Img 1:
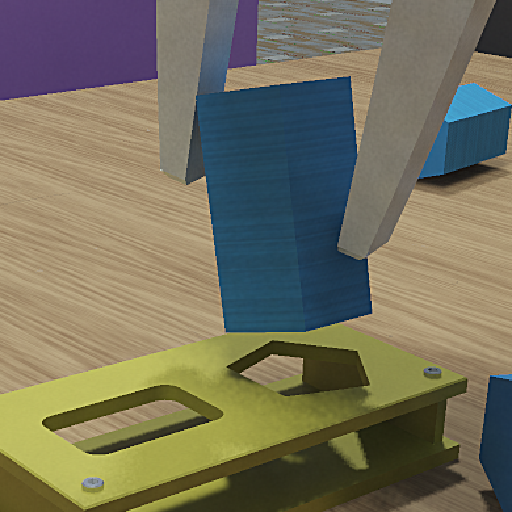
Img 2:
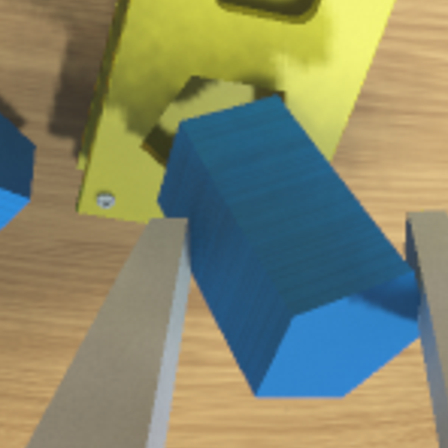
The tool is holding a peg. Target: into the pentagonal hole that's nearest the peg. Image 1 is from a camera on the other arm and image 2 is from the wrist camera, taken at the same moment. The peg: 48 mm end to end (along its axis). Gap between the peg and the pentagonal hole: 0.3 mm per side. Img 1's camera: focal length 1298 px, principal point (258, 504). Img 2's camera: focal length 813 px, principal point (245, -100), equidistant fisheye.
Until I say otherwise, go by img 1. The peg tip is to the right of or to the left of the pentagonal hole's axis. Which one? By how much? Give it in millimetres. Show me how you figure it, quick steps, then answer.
Tip at (296, 319), pentagonal hole at (302, 367)
Gap along the axis ≈ 11.7 mm
Pushed straight in, it lands at (293, 370)
Its miss has a component of 8.3 px to the left
Scale that way ≈ 4.58 px/mm
Offset = 8.3 / 4.58 = 1.8 mm
Final answer: left, 1.8 mm

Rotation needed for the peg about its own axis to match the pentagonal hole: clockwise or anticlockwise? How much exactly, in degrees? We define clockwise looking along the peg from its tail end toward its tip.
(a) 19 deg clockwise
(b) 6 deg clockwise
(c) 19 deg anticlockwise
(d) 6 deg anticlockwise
a

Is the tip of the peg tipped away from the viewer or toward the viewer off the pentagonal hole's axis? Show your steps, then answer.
If it were straight, the peg would be seen about 70° from end-on
It's seen about 81° from end-on
Its tail end leans 81 - 70 = 11° away from the viewer, so its tip points toward the viewer
Final answer: toward

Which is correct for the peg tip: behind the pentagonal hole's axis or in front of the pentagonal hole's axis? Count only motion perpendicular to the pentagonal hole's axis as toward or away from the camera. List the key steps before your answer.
Img 1: tip at (296, 319), pentagonal hole at (302, 367)
Img 2: tip at (231, 160), pentagonal hole at (221, 138)
Let g be the gap along the axis, d the offset away from img 1's camera, and s the offset to the right in img 1
s ≈ -1.8 mm
In img 1 it looks 10.0 mm out along the axis: 0.92 g + 0.38 d = 10.0
In img 2 it looks 4.7 mm out along the axis: 0.59 g + 0.76 d + 0.28 s = 4.7
Solving: g = 11.8 mm, d = -2.3 mm
Final answer: in front
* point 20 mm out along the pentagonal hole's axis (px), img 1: (307, 279)
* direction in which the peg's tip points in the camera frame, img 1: [0.12, 0.95, 0.29]
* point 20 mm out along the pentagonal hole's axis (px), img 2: (235, 198)
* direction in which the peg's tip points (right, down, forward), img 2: [-0.38, -0.37, 0.85]
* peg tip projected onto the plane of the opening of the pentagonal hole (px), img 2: (223, 127)

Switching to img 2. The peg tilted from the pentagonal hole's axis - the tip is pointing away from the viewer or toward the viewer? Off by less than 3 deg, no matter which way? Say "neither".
toward

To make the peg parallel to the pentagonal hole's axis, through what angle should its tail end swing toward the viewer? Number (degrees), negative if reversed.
7
